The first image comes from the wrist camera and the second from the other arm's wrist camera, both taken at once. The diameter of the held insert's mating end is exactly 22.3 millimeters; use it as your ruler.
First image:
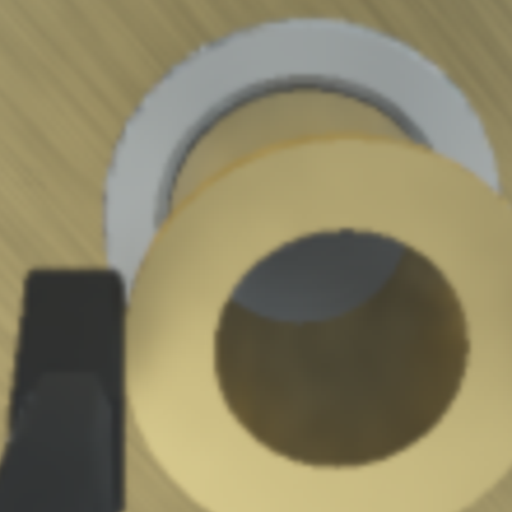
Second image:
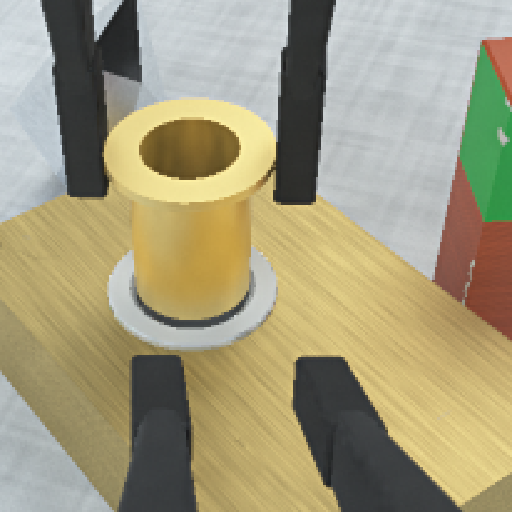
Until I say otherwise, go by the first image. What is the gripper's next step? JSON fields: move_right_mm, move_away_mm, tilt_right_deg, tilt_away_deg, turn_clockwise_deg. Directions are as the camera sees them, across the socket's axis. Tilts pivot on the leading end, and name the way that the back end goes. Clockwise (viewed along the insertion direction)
{"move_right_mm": 0.0, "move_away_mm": 0.1, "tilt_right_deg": 0, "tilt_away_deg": 0, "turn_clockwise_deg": 0}
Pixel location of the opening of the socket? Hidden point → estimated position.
(301, 218)
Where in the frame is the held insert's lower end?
(302, 222)
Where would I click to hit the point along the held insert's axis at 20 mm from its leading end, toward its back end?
(325, 300)
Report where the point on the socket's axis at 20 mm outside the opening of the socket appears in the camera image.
(324, 296)
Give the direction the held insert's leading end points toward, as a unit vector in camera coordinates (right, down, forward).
[0.01, -0.34, 0.94]
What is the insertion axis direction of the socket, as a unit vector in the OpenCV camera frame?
[0.01, -0.34, 0.94]
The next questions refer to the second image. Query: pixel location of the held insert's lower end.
(192, 279)
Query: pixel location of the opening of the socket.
(192, 284)
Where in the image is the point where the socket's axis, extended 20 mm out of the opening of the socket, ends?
(190, 203)
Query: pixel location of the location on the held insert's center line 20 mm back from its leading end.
(190, 197)
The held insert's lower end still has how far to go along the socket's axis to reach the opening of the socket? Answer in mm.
1 mm
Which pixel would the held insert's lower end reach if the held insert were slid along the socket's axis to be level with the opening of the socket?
(192, 284)
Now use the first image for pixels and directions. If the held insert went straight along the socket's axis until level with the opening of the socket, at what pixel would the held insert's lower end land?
(301, 217)
